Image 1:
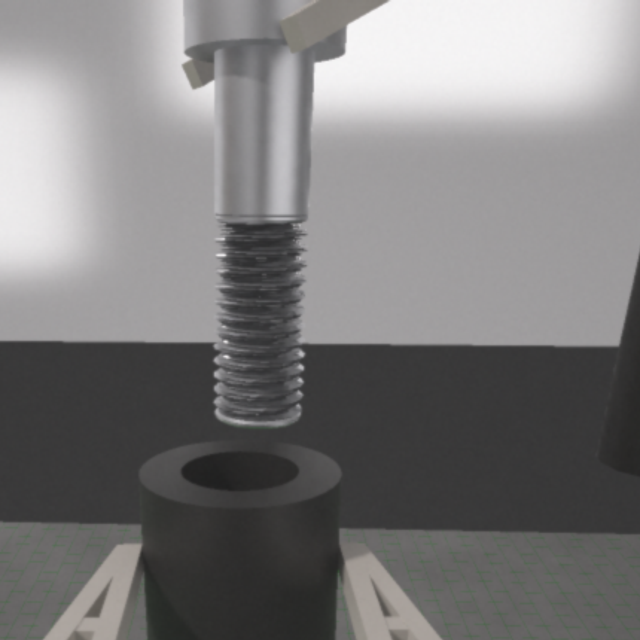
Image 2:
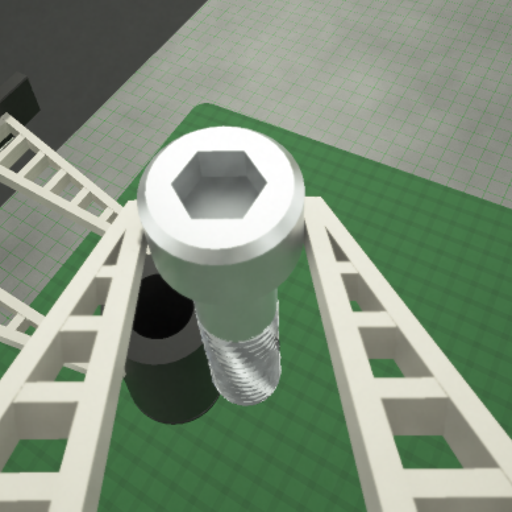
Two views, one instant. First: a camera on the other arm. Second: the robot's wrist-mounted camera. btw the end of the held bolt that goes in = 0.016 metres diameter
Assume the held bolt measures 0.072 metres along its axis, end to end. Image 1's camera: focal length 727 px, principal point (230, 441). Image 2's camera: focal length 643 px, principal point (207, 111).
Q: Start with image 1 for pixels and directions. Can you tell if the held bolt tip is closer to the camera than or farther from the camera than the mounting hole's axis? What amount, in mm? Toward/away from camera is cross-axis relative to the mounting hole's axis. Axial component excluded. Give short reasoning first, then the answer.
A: Image 1: tip at (257, 416), mounting hole at (239, 469)
Image 2: tip at (246, 371), mounting hole at (159, 305)
Let g be the gap along the axis, d the offset away from image 1's camera, and s the offset to the right in image 1
s ≈ 2.9 mm
In image 1 it looks 9.6 mm out along the axis: 0.94 g + 0.33 d = 9.6
In image 2 it looks -19.3 mm out along the axis: 0.45 g - 0.67 d - 0.59 s = -19.3
Solving: g = 0.8 mm, d = 26.8 mm
Answer: 26.8 mm farther

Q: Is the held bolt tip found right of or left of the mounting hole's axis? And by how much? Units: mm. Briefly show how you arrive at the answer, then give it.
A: Tip at (257, 416), mounting hole at (239, 469)
Gap along the axis ≈ 0.8 mm
Pushed straight in, it lands at (257, 420)
Its miss has a component of 17.9 px right
Scale that way ≈ 6.13 px/mm
Offset = 17.9 / 6.13 = 2.9 mm
Answer: 2.9 mm right

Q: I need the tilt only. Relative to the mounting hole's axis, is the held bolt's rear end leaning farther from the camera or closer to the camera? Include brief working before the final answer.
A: If it were straight, the held bolt would be seen about 75° from end-on
It's seen about 73° from end-on
Its rear end leans 75 - 73 = 2° closer to the camera, so its tip points farther from the camera
Answer: Closer

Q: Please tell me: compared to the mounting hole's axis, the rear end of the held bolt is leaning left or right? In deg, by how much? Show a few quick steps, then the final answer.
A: Tip at (257, 416)
50 mm back along its center line: (263, 112)
If it were straight, that would be at (257, 114)
The difference has a component of 5.4 px right
At about 6.31 px/mm, that's 5.4 / 6.31 = 0.9 mm
Its rear end leans asin(0.9 / 50) = 1° that way, so its tip points left
Answer: 1° right

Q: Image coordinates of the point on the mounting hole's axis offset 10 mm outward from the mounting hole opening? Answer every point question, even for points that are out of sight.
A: (239, 403)

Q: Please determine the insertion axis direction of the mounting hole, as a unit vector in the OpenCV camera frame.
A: [0.01, 0.95, 0.30]

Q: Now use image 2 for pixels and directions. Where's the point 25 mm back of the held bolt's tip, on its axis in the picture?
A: (239, 323)

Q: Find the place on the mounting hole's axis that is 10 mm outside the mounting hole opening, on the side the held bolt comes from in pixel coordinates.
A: (154, 285)

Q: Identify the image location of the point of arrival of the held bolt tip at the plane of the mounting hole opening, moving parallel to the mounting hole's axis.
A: (246, 372)

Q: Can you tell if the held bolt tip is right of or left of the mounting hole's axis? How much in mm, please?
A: 17.8 mm right

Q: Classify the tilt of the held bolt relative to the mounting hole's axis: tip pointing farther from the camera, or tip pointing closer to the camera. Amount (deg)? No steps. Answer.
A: 1° closer

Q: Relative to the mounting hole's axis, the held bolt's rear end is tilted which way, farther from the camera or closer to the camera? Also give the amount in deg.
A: 1° farther
